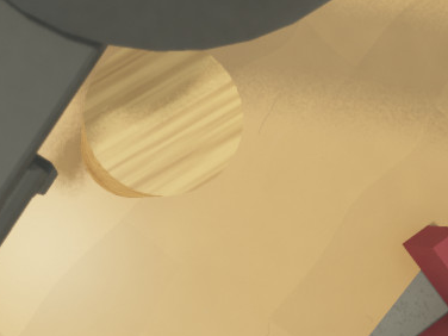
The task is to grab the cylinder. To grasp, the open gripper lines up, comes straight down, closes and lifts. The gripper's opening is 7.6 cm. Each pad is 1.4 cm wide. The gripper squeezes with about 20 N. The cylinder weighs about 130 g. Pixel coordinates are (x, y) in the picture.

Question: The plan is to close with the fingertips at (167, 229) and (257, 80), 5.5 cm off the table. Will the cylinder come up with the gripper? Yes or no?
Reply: No
